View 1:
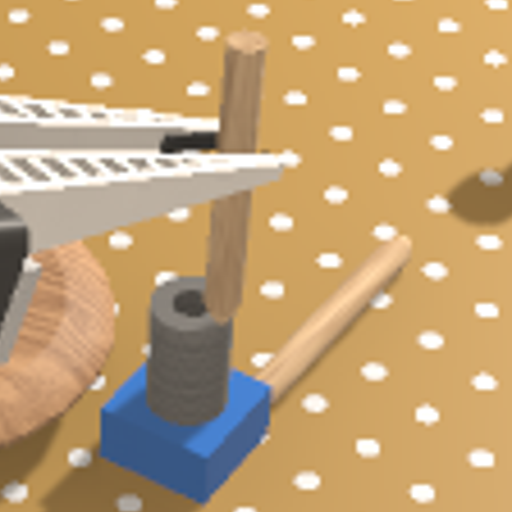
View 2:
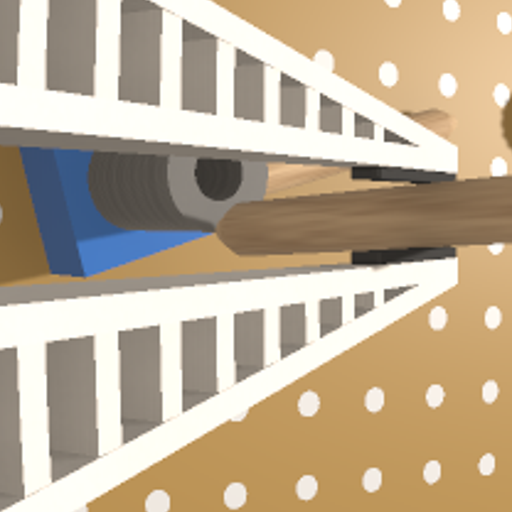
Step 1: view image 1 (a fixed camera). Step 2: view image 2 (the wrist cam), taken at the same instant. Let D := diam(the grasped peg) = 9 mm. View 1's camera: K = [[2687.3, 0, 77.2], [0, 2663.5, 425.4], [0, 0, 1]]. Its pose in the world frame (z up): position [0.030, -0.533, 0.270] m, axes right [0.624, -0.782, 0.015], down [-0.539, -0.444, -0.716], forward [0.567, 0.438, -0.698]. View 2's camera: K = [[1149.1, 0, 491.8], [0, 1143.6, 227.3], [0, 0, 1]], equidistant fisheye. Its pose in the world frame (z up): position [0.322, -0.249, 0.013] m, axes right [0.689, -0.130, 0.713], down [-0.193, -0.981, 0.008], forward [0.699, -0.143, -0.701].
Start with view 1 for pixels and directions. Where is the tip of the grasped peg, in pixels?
(221, 318)
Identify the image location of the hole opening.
(192, 303)
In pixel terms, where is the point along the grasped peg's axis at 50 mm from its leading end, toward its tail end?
(237, 140)
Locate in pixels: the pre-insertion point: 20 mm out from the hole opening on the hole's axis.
(196, 239)
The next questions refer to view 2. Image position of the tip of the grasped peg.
(225, 230)
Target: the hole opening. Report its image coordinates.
(219, 172)
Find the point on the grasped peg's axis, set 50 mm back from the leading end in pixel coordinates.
(443, 214)
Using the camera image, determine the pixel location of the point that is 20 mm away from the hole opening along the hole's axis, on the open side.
(286, 169)
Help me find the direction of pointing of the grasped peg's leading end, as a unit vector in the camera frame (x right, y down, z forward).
[-0.77, 0.05, 0.64]
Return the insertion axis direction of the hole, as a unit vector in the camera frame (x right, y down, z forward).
[-0.71, -0.01, 0.70]
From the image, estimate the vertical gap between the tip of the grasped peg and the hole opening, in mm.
2 mm
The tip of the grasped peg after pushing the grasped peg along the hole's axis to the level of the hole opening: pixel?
(219, 230)
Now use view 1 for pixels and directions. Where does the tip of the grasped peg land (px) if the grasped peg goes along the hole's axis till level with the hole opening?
(220, 324)
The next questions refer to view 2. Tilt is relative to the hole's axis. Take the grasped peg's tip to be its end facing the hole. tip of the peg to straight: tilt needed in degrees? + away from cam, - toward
+4.7°
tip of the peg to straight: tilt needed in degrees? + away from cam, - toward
+4.7°
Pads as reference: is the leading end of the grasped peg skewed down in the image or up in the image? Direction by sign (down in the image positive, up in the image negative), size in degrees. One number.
3.2
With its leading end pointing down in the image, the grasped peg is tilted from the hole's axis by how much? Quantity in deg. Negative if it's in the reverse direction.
3.1
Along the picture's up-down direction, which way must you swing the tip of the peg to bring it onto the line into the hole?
Upward
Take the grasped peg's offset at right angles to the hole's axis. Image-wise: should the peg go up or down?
Up
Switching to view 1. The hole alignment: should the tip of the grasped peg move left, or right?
left
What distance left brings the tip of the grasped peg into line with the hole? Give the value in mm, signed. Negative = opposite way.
7
